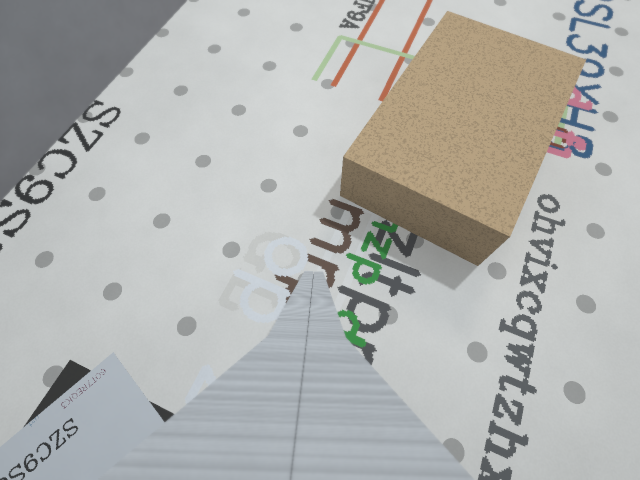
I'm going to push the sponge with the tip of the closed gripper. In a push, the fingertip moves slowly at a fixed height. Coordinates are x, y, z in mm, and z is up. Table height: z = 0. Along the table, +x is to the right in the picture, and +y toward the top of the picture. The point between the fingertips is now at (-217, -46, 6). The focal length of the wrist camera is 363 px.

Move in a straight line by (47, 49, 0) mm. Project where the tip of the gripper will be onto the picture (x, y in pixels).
(414, 178)

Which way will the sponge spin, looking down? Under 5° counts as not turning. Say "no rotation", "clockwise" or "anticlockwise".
no rotation

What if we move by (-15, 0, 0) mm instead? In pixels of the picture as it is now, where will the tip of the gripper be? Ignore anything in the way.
(277, 279)

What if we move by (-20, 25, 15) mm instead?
(263, 207)

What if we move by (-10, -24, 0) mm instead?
(286, 339)
